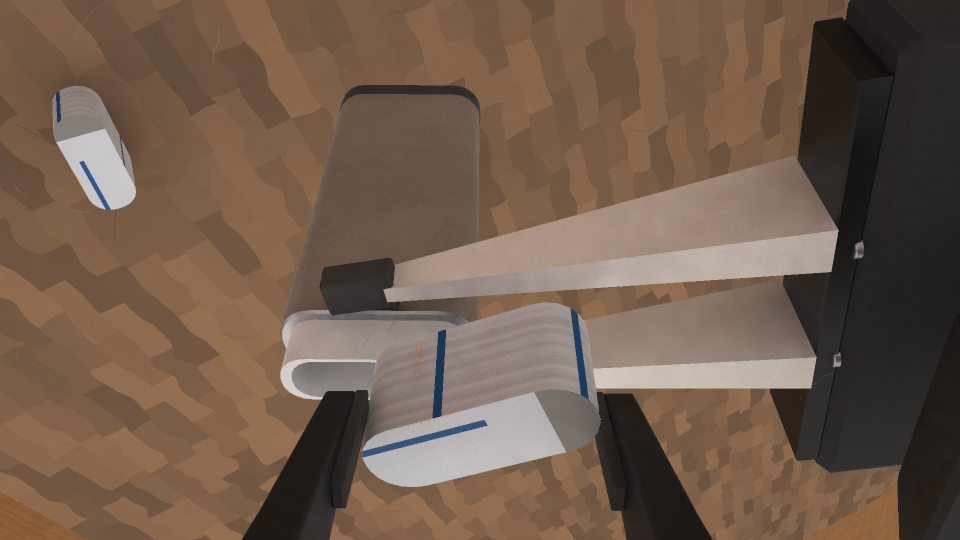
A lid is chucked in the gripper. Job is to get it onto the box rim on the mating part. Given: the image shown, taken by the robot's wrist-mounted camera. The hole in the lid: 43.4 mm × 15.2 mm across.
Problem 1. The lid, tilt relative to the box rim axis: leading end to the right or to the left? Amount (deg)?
0 degrees

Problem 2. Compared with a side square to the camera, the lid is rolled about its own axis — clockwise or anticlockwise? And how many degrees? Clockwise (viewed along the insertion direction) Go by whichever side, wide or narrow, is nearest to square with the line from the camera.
Anticlockwise, 22 degrees

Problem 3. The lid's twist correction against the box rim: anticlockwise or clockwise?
The twist correction is clockwise.

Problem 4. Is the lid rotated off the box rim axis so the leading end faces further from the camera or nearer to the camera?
Further

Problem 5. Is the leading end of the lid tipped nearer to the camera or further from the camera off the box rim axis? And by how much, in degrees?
Further, 2 degrees

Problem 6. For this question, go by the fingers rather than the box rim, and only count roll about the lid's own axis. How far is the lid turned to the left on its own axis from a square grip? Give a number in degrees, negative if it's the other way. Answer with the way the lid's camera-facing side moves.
22

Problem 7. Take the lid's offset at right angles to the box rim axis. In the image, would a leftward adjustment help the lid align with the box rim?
Yes

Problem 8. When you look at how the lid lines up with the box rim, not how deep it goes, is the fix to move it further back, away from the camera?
Yes

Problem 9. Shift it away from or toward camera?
Away

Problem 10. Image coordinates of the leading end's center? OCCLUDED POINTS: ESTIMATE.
(479, 352)

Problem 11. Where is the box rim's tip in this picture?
(373, 380)

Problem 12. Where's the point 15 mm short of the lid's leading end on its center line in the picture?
(479, 407)

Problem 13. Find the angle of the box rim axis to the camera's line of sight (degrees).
50 degrees

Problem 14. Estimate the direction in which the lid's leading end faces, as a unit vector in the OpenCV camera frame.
[0.01, -0.64, 0.77]

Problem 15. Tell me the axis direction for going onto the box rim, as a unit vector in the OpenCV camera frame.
[0.01, -0.66, 0.75]

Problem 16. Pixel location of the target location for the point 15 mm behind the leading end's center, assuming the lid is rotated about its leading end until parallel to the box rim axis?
(479, 409)

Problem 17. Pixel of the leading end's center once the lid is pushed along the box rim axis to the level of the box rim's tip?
(479, 337)
